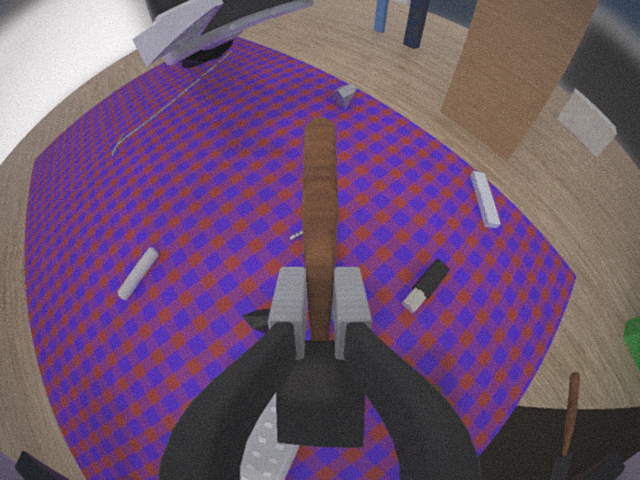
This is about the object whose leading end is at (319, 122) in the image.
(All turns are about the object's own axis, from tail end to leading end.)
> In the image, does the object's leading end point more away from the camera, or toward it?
away
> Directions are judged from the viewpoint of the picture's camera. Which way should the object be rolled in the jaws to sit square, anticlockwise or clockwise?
clockwise
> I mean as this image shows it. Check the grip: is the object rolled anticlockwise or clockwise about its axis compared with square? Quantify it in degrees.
anticlockwise, 8 degrees
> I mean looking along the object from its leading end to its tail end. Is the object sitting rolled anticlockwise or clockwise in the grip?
clockwise
